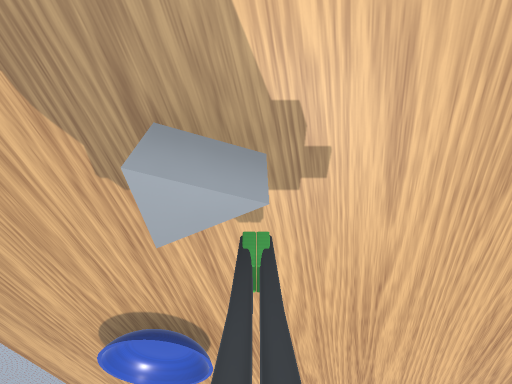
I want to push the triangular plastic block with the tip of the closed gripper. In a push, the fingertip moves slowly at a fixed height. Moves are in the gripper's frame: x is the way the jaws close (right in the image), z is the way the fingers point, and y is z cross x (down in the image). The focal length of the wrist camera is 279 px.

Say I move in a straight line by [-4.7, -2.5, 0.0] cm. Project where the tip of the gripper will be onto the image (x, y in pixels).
[146, 205]

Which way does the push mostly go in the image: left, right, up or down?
left

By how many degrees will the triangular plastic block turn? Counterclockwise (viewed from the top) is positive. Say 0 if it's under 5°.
-42
